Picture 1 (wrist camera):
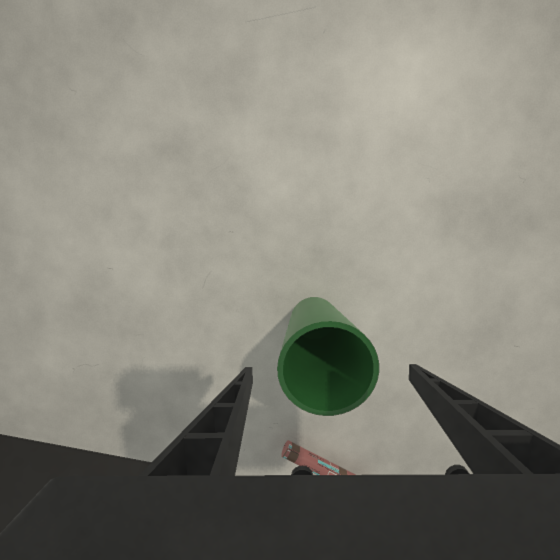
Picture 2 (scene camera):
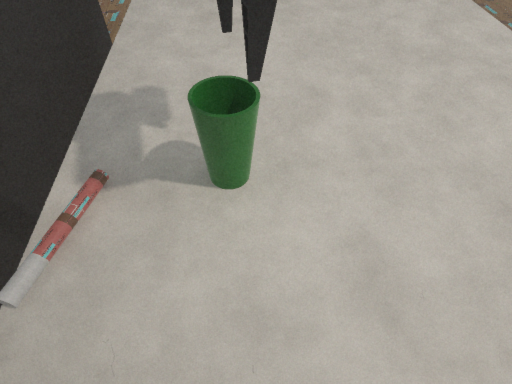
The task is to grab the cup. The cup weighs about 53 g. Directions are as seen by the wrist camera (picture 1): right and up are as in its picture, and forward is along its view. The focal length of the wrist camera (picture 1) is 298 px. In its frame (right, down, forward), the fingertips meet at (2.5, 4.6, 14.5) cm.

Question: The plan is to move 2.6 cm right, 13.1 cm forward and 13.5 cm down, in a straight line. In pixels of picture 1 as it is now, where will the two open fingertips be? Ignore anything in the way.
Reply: (293, 474) and (375, 474)

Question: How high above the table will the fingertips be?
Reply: 2.7 cm

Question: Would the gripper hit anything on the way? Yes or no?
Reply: No

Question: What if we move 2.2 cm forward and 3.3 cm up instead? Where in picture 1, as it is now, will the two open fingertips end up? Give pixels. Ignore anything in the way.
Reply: (256, 303) and (391, 300)

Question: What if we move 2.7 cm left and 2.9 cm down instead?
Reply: (198, 433) and (353, 431)

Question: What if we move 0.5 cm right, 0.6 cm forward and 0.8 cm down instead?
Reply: (263, 386) and (412, 383)

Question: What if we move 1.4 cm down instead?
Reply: (252, 402) and (408, 400)

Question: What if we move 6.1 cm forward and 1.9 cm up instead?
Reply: (260, 319) and (370, 317)

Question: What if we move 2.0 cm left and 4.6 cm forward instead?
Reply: (227, 352) and (345, 349)

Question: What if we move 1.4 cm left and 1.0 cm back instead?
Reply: (220, 381) and (387, 378)
